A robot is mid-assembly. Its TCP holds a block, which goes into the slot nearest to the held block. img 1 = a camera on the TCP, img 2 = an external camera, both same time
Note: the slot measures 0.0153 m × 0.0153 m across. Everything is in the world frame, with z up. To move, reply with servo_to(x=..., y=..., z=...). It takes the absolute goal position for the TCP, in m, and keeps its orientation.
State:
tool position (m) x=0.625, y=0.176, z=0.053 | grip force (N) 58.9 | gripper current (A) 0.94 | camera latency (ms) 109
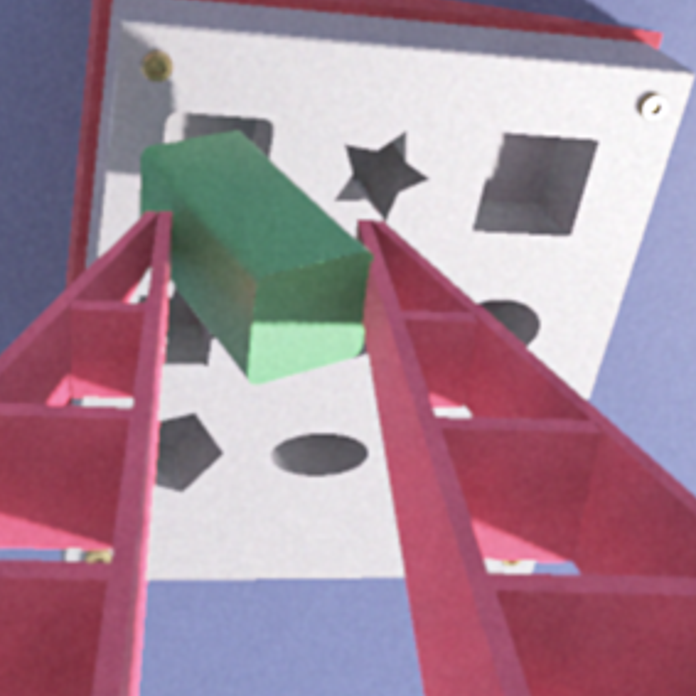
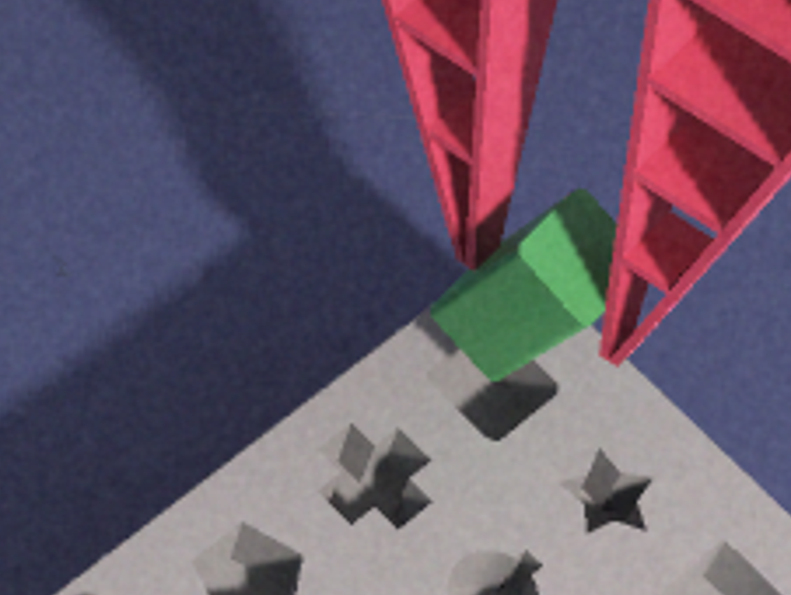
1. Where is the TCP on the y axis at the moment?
0.176 m
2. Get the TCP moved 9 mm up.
servo_to(x=0.625, y=0.176, z=0.062)
